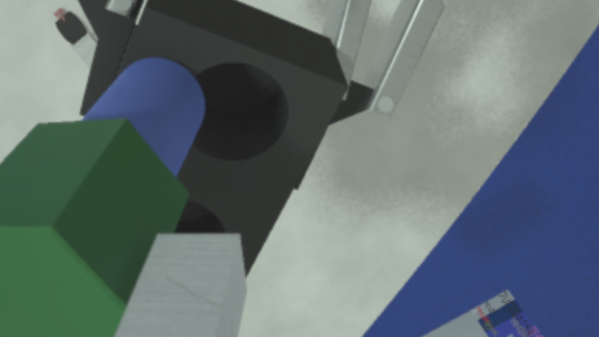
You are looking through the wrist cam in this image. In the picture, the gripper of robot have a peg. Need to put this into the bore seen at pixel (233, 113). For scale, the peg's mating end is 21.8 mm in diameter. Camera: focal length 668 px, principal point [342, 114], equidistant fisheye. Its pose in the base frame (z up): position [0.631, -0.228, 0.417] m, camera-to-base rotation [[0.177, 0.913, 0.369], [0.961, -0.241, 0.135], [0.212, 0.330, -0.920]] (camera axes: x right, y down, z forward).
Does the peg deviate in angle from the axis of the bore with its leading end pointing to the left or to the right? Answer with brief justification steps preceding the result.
Leading end at [158, 103]
50 mm back along its center line: [83, 222]
If it were straight, that would be at [134, 240]
The difference has a component of 51.3 px to the left
At about 5.97 px/mm, that's 51.3 / 5.97 = 8.6 mm
Its tail end leans asin(8.6 / 50) = 10° that way, so its leading end points to the right
Answer: right
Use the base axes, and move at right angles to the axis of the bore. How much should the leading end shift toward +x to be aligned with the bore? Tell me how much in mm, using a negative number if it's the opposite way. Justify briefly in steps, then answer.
Move to the right ≈ 17.5 mm, along [0.33, 0.94, 0.04]
Move further from the camera ≈ 2.1 mm, along [0.94, -0.32, -0.15]
x: 17.5 × 0.33 + 2.1 × 0.94 = 7.7 mm
Answer: 7.7
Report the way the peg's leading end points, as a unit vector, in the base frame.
[-0.03, 0.23, -0.97]
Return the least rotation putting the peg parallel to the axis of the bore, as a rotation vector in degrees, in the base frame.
[-8, 6, 2]
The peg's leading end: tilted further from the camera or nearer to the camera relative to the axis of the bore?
further
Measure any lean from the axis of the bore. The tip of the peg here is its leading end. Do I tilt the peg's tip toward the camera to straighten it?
Yes.
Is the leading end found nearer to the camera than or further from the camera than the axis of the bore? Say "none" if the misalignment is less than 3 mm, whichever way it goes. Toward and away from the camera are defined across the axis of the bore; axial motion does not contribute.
none
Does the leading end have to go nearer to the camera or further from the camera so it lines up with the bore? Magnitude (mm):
2.1 mm further
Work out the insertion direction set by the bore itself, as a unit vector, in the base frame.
[-0.13, 0.08, -0.99]
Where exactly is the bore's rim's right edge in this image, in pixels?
[287, 118]
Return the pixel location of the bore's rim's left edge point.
[178, 108]
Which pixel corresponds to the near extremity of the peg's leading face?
[162, 58]
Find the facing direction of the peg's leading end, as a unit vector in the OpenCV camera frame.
[0.01, -0.40, 0.92]
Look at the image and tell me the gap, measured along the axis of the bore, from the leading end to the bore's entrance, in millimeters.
2.1
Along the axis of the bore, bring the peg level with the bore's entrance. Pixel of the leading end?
[159, 98]
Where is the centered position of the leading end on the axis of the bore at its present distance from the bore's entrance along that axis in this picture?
[233, 117]
